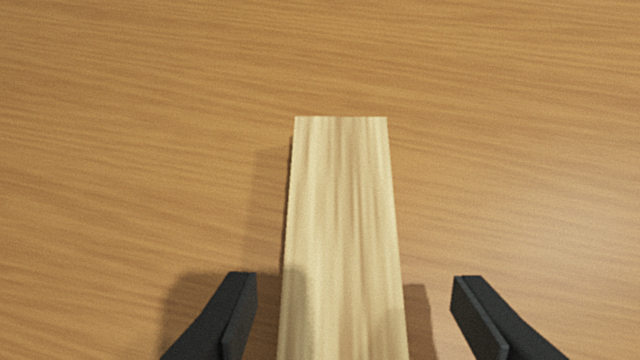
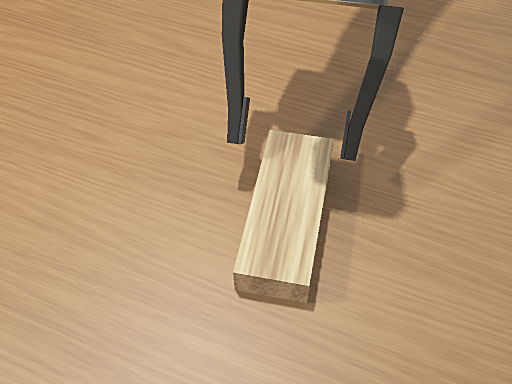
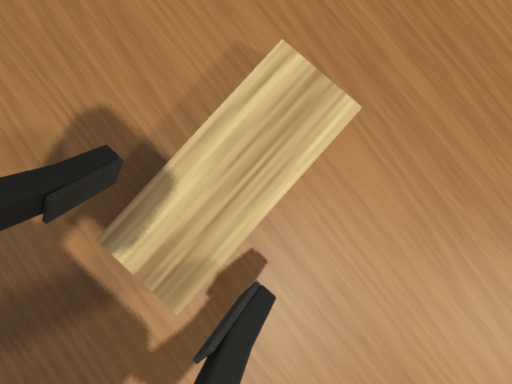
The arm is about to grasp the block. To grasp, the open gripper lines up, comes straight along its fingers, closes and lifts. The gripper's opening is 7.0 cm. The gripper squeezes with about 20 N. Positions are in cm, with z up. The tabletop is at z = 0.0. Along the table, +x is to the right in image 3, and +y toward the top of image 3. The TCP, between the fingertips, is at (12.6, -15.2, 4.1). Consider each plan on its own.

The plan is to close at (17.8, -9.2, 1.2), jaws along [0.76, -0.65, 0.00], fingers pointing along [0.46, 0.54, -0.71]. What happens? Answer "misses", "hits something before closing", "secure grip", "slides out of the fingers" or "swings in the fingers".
secure grip

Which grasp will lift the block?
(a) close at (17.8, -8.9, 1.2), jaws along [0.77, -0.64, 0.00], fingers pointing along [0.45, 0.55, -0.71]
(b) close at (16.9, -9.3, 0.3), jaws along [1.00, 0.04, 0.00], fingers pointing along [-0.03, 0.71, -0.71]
(a)

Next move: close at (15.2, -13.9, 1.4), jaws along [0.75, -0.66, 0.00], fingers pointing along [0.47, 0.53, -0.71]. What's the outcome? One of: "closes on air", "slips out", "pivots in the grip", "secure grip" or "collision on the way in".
collision on the way in
